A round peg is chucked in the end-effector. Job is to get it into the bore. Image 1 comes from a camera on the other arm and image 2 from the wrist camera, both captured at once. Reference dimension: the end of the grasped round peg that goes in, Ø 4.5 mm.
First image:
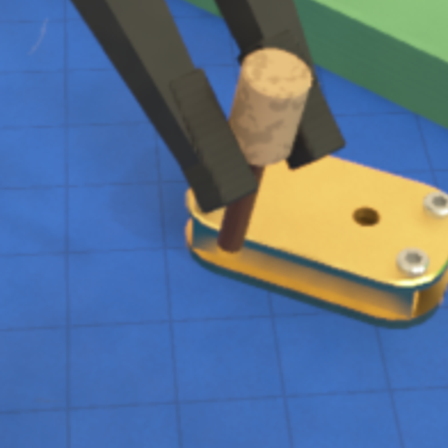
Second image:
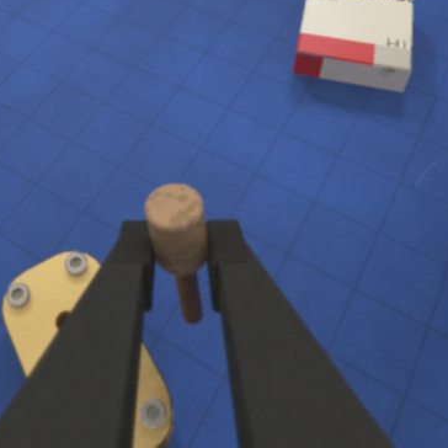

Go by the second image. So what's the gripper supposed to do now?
Swing the round peg's top 2.7° right and 9.1° closer to the camera, pivoting on its bottom. Shift the round peg 28.1 mm left and 9.1 mm farther from the camera. Then slide it straight in.
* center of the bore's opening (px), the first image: [366, 216]
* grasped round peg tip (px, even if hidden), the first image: [229, 244]
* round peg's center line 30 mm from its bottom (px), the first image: [265, 115]
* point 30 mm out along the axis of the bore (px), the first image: [383, 85]
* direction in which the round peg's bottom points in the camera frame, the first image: [-0.18, 0.67, 0.72]
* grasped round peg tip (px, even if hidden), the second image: [193, 315]
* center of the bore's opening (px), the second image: [65, 321]
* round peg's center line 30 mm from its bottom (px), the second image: [178, 234]
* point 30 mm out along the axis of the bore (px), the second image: [42, 267]
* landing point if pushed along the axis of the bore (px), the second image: [192, 329]
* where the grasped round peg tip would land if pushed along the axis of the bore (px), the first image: [228, 281]
